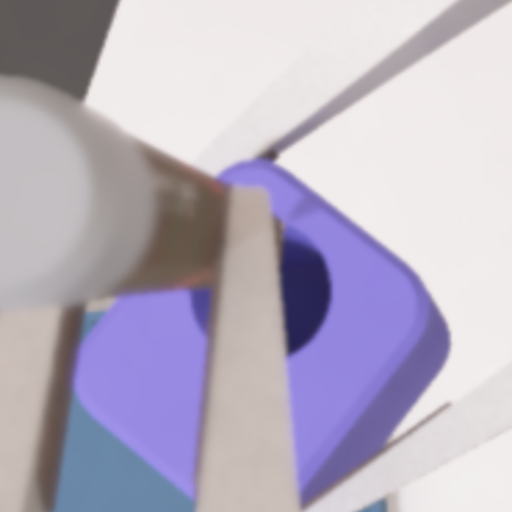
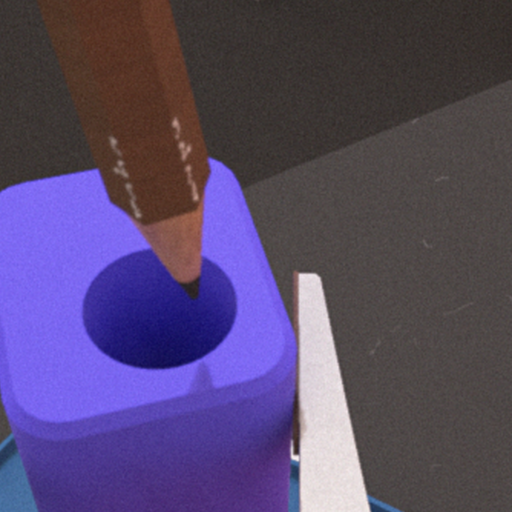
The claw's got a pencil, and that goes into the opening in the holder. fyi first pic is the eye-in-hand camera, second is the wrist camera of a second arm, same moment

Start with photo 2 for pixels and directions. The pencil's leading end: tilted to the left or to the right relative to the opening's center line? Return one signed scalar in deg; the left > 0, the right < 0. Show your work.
Leading end at (194, 295)
30 mm back along its center line: (126, 74)
If it were straight, that would be at (179, 73)
The difference has a component of 52.9 px to the left
At about 11.93 px/mm, that's 52.9 / 11.93 = 4.4 mm
Its back end leans asin(4.4 / 30) = 8° that way, so its leading end points to the right
Final answer: -8
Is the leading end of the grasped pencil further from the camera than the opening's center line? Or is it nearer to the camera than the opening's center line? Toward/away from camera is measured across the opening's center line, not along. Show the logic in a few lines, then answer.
Leading end at (194, 295), opening at (160, 305)
Gap along the axis ≈ 5.6 mm
Pushed straight in, it lands at (196, 328)
Its miss has a component of 25.4 px nearer to the camera
Scale that way ≈ 7.18 px/mm
Offset = 25.4 / 7.18 = 3.5 mm
Final answer: Nearer
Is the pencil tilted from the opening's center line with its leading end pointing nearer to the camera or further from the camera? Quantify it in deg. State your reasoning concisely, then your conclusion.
If it were straight, the pencil would be seen about 39° from end-on
It's seen about 41° from end-on
Its back end leans 41 - 39 = 2° further from the camera, so its leading end points nearer to the camera
Final answer: Nearer, 2°
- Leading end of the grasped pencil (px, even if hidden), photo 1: (254, 241)
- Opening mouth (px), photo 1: (260, 291)
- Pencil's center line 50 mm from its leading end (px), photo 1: (214, 234)
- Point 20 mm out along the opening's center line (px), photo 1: (232, 270)
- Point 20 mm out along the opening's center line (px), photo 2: (146, 178)
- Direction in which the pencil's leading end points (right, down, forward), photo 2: [0.12, 0.63, 0.77]
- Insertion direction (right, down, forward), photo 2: [-0.03, 0.63, 0.78]
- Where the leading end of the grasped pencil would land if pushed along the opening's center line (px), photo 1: (261, 248)
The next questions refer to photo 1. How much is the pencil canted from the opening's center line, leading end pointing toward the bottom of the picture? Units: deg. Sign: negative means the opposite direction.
-7
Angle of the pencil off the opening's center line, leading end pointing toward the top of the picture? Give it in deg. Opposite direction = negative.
7
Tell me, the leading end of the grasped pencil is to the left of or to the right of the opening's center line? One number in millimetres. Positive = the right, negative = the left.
0.1
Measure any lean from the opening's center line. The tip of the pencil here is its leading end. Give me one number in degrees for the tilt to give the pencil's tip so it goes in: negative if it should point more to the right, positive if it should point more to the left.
-5°
